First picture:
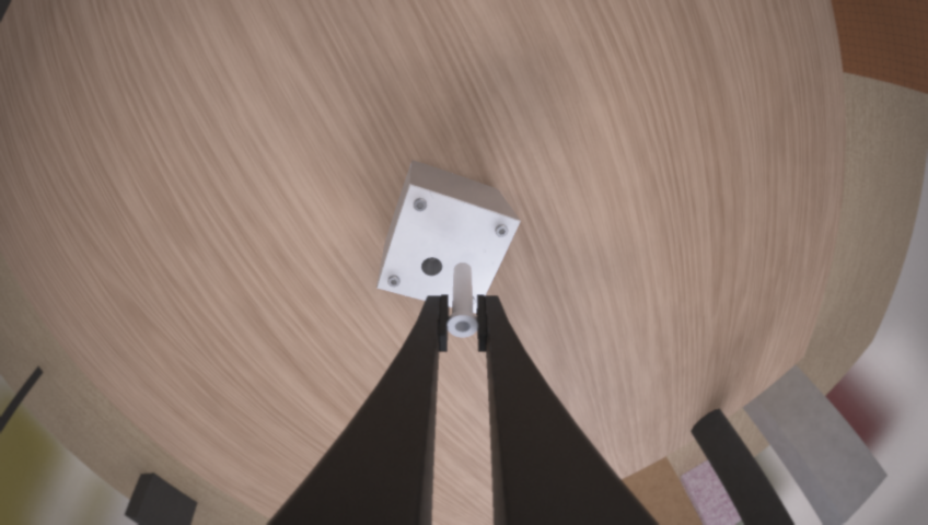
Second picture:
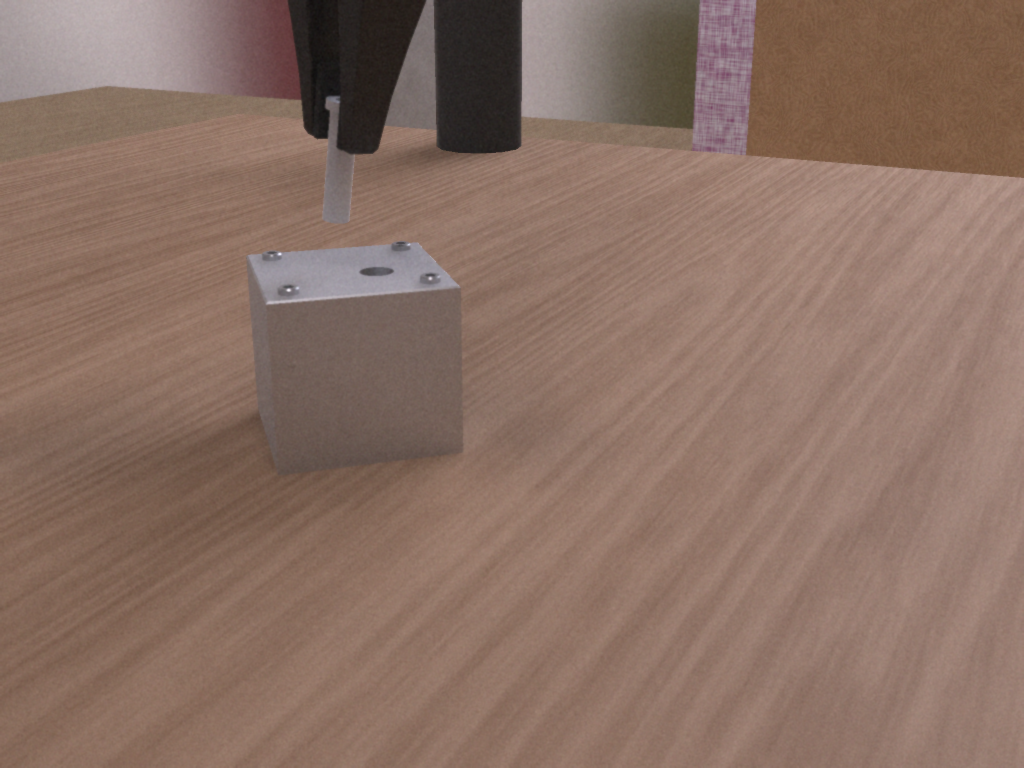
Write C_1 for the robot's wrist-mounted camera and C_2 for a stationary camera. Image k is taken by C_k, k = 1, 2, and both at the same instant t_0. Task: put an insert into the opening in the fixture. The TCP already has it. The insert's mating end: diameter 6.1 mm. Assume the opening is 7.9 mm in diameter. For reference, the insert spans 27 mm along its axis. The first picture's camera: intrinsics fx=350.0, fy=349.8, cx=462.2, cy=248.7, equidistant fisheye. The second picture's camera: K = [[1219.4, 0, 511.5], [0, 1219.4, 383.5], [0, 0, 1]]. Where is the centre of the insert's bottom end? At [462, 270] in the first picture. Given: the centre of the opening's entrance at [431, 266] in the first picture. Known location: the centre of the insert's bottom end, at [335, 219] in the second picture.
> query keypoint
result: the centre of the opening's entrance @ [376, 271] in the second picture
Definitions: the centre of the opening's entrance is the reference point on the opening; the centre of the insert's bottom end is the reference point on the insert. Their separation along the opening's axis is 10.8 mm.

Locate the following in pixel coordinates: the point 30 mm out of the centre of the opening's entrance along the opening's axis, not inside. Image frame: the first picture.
[436, 317]
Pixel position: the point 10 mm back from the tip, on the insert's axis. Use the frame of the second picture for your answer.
[339, 176]
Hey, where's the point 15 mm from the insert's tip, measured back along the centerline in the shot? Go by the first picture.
[462, 298]
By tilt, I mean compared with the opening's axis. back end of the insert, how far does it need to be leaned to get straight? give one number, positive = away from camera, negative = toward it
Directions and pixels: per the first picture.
-4°
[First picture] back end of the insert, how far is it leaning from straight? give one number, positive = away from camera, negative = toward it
+4°
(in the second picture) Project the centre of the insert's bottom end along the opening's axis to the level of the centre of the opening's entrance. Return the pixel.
[338, 265]
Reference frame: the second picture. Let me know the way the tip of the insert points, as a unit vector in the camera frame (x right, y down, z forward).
[-0.13, 0.91, 0.39]
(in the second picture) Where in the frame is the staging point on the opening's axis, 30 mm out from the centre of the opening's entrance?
[371, 138]
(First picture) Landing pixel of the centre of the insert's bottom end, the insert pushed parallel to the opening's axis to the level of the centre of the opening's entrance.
[459, 255]
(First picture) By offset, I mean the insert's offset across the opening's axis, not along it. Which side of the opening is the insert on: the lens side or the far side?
the lens side
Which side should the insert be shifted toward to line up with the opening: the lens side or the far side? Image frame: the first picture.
the far side
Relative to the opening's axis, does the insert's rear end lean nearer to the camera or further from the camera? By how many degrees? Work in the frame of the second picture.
3 degrees nearer
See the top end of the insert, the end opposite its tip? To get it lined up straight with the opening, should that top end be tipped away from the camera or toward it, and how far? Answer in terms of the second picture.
Away from the camera, 3 degrees.
